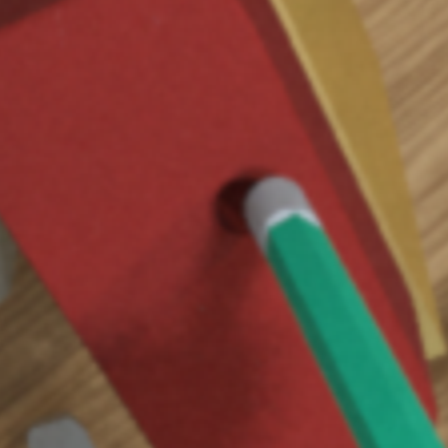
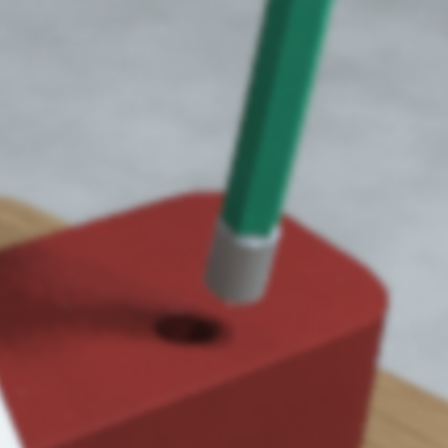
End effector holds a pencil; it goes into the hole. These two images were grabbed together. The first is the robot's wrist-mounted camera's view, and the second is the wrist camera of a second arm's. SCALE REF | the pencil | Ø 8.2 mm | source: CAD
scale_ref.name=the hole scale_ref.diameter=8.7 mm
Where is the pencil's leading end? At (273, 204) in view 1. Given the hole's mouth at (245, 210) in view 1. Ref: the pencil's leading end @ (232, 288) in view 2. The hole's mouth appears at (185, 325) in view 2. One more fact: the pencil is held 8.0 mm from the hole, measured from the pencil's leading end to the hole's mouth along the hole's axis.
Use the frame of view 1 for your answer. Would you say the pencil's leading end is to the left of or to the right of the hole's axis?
right
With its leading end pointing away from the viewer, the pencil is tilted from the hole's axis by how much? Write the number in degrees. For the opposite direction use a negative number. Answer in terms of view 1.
2
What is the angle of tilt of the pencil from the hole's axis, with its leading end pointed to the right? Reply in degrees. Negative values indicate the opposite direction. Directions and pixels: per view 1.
-10
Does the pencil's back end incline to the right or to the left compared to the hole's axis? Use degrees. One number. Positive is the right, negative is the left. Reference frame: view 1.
10
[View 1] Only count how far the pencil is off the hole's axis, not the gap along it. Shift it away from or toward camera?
Away
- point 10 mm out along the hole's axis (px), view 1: (247, 245)
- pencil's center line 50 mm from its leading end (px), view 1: (371, 391)
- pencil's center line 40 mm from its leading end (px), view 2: (292, 34)
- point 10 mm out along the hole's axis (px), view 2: (191, 262)
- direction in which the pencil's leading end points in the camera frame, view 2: [-0.04, 0.72, 0.69]
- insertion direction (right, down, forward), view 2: [0.01, 0.83, 0.56]
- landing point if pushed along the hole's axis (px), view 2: (226, 338)
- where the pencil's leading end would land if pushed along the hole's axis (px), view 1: (271, 177)
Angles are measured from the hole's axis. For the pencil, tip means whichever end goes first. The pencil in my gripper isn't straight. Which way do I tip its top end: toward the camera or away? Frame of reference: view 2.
Away from the camera.
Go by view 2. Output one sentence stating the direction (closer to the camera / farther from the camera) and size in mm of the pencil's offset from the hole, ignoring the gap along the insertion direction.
The pencil is 2.1 mm closer to the camera.
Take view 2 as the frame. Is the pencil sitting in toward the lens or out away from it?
in
